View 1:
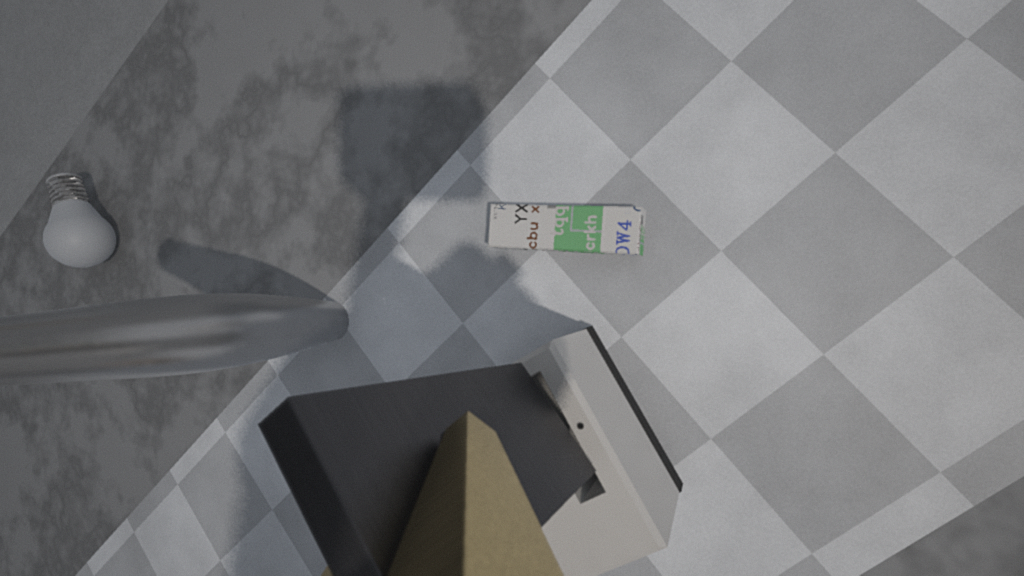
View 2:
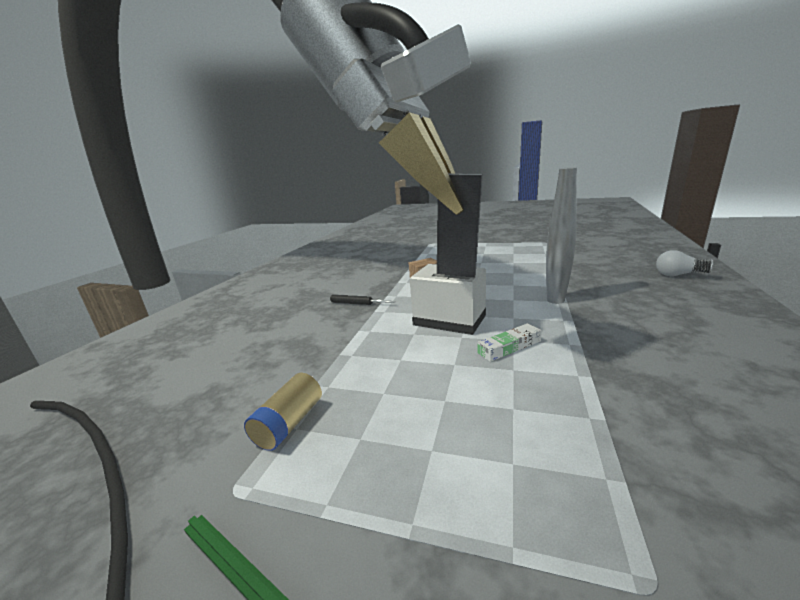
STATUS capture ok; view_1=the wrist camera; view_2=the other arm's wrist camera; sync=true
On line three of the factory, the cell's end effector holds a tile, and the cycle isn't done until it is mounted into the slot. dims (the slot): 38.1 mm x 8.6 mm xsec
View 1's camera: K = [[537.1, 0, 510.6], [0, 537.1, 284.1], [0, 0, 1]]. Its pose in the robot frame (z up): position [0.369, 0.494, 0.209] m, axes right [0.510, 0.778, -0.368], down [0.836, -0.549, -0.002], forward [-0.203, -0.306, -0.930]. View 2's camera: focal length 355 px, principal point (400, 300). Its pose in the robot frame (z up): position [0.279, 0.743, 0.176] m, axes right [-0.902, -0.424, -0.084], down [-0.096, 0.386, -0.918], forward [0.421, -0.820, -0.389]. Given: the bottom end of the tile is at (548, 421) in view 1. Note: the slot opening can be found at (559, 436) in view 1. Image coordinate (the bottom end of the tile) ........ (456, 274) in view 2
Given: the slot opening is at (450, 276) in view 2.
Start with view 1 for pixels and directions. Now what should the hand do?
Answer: Tilt the tile's back end 5 deg toward the bottom of the picture, pivoting on its tip. Roll it 9 deg clockwise, as seen from its back end. Shift the tile 2.6 mm to the right and 4.7 mm toward the bottom of the picture. Then slide it straight in.
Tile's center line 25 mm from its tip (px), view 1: (516, 437)
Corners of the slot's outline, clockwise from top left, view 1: (516, 383), (540, 370), (606, 492), (580, 504)
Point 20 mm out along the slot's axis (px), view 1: (537, 457)
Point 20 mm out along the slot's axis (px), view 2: (450, 256)
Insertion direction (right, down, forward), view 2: [0.08, 0.92, 0.39]
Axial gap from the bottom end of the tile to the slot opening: 2.4 mm
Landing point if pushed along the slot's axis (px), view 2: (456, 276)
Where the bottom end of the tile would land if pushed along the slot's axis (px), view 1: (551, 419)
